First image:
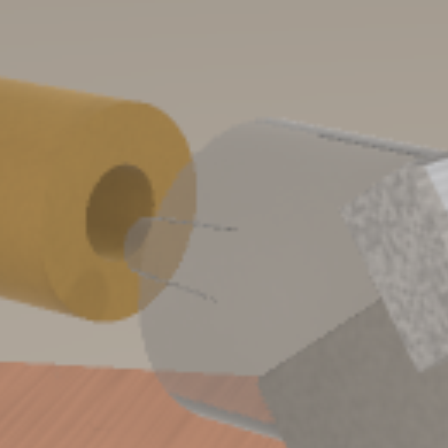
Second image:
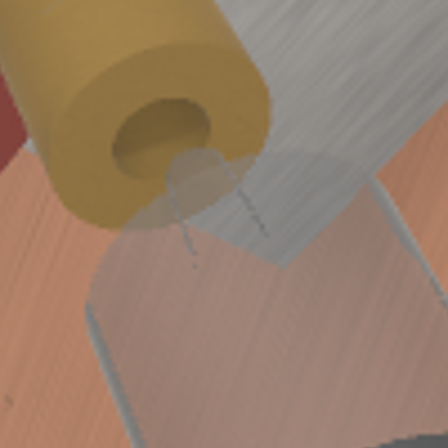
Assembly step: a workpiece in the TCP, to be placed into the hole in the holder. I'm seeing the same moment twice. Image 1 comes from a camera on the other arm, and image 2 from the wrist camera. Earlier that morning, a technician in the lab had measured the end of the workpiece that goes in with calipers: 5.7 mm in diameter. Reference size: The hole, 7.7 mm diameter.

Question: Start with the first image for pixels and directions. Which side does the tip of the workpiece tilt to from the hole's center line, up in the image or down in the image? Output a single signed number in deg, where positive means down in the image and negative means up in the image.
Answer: -0.8
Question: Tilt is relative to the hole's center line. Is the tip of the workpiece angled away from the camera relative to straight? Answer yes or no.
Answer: yes
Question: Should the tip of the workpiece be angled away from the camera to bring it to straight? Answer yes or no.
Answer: no
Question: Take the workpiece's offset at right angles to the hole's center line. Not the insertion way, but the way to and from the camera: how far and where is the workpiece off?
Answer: 1 mm too far from the camera
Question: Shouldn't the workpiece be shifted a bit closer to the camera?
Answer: Yes
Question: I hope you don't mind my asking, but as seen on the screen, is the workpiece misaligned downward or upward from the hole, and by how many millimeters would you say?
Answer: Downward, 2 mm
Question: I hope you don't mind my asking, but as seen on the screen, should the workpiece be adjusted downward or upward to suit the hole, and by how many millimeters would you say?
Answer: Upward, 2 mm
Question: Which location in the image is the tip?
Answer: (144, 244)
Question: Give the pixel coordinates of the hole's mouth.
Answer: (120, 213)
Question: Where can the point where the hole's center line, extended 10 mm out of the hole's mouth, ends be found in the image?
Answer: (212, 233)
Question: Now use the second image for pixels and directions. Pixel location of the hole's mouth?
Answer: (161, 140)
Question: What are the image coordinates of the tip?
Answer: (194, 170)
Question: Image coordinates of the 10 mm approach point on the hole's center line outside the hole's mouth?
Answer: (207, 224)
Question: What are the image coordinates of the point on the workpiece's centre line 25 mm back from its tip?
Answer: (311, 417)
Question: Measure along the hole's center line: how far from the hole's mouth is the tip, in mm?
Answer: 3 mm
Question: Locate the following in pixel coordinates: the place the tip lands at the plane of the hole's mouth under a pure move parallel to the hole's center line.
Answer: (182, 149)
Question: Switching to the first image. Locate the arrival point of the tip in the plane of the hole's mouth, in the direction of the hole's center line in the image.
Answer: (120, 239)
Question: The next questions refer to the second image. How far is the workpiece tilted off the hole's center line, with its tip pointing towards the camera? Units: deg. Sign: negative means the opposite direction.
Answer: 1.2
